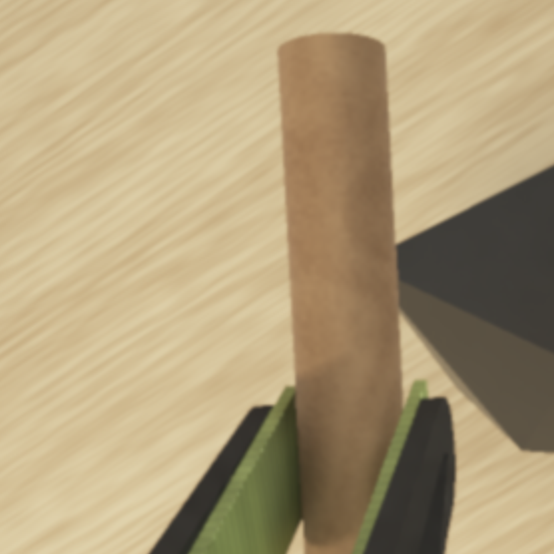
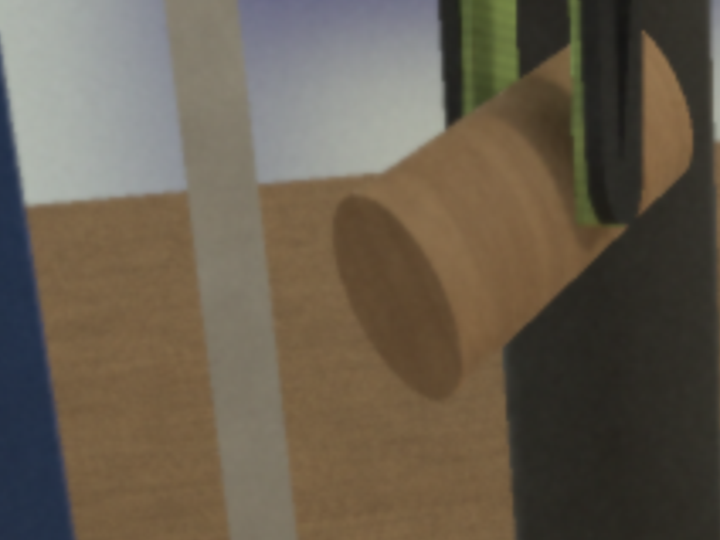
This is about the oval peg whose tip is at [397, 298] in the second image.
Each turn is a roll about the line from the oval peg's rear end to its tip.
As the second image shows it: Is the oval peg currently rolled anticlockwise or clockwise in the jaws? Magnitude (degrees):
17° anticlockwise
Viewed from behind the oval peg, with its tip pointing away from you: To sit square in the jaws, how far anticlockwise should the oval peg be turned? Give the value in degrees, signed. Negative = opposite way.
17
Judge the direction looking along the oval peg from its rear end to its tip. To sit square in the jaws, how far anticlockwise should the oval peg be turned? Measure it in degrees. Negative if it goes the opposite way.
17
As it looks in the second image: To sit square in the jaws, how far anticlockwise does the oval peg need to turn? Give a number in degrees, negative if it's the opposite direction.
-17
